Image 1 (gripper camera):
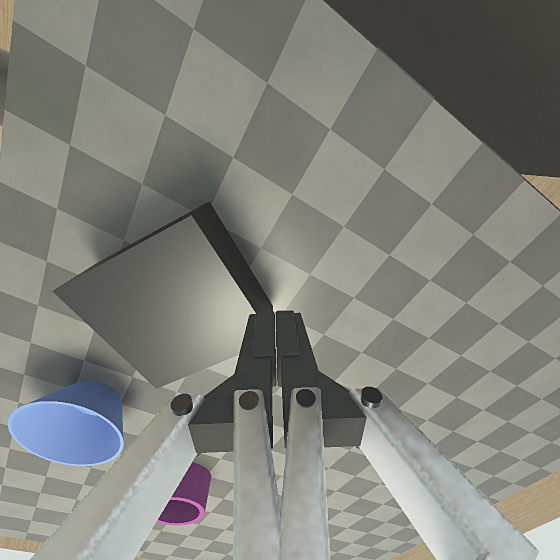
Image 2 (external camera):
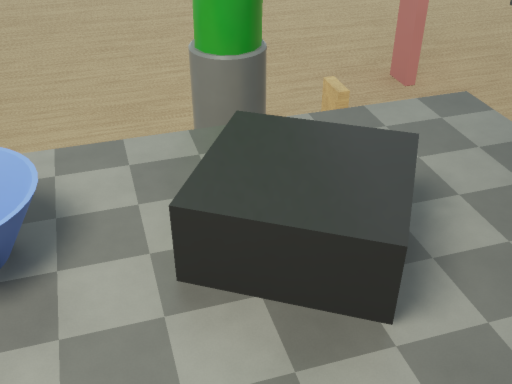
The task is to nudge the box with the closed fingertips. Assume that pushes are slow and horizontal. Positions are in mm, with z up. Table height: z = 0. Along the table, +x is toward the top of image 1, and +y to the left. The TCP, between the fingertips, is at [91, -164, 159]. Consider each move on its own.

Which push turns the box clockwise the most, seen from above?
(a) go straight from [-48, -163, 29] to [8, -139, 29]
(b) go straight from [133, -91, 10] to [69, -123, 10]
(b)

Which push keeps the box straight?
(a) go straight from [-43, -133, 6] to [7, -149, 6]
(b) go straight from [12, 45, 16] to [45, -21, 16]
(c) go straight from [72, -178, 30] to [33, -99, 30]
(c)

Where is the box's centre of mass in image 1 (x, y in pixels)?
[181, 299]

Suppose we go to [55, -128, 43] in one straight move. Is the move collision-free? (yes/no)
no

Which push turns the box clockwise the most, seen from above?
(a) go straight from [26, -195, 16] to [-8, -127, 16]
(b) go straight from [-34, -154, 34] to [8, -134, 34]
(a)

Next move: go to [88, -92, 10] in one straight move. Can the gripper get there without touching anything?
No

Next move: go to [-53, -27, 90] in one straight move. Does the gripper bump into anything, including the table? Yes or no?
No

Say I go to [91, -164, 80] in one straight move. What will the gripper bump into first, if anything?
Nothing
